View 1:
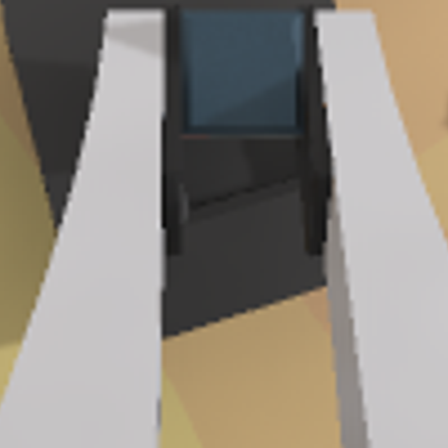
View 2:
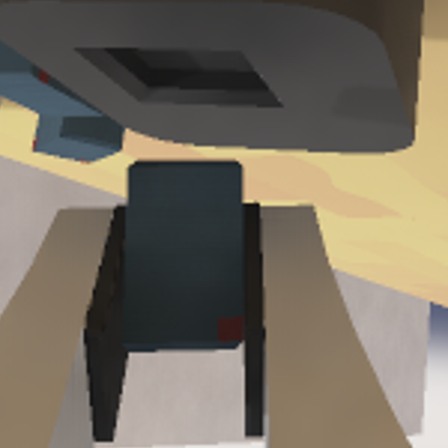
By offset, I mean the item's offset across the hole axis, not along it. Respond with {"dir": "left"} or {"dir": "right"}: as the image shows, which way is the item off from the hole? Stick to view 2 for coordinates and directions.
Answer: {"dir": "right"}
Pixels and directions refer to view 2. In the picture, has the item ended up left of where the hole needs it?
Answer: No
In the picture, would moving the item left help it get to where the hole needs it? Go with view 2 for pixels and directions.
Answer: Yes
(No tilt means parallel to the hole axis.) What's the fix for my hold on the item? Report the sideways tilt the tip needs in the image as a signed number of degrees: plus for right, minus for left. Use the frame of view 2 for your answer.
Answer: 7°
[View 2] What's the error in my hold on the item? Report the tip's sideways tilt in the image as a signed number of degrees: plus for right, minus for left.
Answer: -7°
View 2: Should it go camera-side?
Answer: Yes.
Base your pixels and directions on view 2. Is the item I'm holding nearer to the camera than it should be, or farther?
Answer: It's farther than it should be.
